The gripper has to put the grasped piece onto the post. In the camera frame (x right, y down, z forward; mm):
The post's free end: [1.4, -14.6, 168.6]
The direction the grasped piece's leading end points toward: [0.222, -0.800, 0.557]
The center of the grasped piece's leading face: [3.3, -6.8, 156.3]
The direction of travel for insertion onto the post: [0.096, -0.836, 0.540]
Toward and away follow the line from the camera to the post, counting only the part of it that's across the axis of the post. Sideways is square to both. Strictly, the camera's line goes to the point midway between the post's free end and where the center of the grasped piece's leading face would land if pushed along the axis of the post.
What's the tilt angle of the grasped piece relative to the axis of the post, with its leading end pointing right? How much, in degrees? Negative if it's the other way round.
7.4

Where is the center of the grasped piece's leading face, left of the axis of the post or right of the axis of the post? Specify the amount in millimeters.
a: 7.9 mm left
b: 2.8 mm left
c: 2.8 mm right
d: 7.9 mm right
c

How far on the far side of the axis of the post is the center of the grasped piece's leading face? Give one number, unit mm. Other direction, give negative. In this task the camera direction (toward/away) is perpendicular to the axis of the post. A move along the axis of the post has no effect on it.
-6.2

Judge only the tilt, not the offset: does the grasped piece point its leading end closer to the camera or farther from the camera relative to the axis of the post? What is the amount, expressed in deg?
1.6° farther
